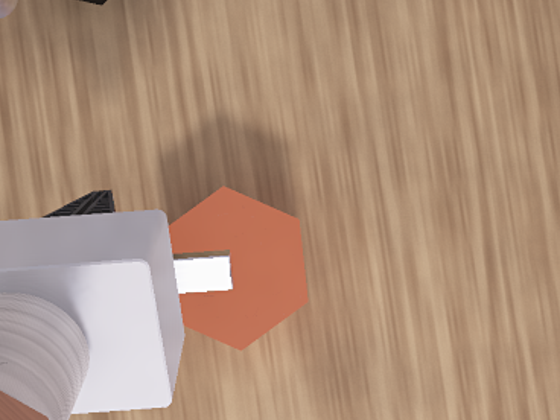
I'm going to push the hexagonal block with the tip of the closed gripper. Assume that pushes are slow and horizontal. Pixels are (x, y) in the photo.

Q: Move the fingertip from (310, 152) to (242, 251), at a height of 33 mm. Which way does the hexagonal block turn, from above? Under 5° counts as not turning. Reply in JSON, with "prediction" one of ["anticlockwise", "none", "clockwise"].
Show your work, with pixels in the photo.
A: In the photo, it goes mostly down.
The center of mass is at (235, 268).
The push's line passes through the center of mass.
Pushing down, through the center of mass, slides it with almost no turn.
Answer: {"prediction": "none"}
